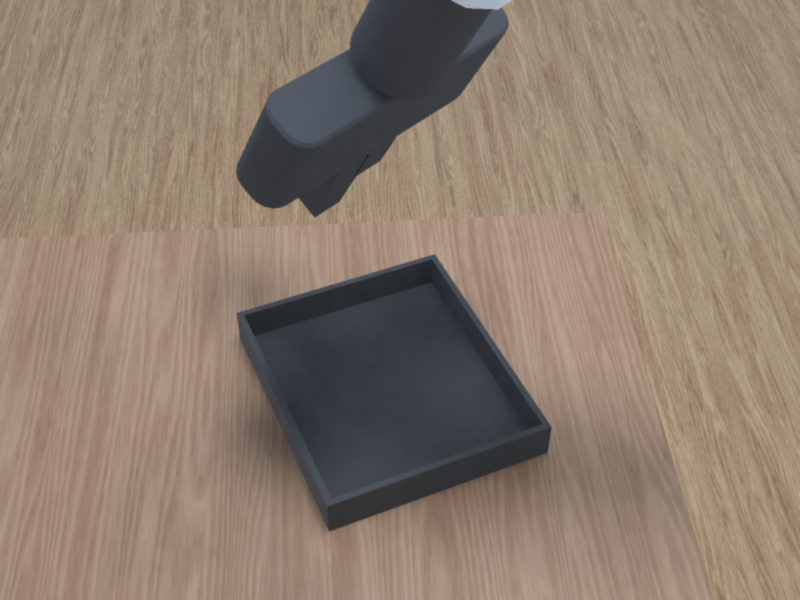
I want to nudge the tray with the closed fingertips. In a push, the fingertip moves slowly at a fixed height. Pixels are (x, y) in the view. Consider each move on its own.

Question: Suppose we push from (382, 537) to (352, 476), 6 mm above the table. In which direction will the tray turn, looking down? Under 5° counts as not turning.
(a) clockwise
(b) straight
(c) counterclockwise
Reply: a

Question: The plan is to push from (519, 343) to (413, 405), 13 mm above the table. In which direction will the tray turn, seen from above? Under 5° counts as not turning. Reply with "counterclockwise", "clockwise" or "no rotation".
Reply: clockwise

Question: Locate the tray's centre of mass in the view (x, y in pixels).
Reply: (386, 386)
